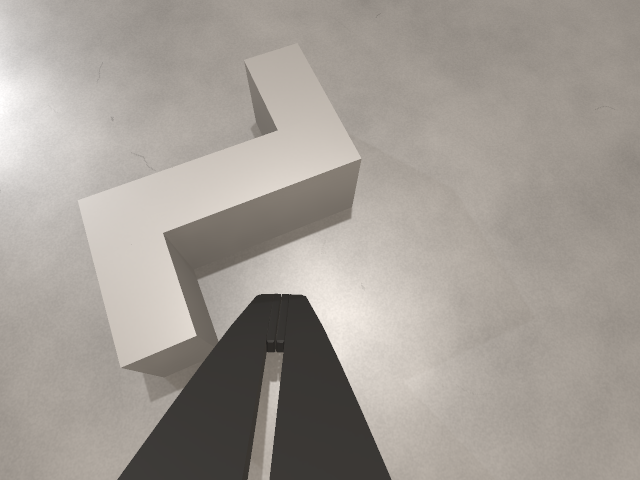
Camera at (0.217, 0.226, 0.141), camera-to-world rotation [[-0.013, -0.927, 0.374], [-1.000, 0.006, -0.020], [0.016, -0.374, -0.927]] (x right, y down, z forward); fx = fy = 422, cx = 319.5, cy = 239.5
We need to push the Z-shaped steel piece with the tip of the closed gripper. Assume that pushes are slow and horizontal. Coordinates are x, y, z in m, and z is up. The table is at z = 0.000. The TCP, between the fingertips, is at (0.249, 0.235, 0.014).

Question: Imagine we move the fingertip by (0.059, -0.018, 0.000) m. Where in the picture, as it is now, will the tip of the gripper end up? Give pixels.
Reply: (335, 136)

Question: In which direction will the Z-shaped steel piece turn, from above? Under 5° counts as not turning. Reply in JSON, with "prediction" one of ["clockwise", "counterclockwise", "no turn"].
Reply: {"prediction": "counterclockwise"}
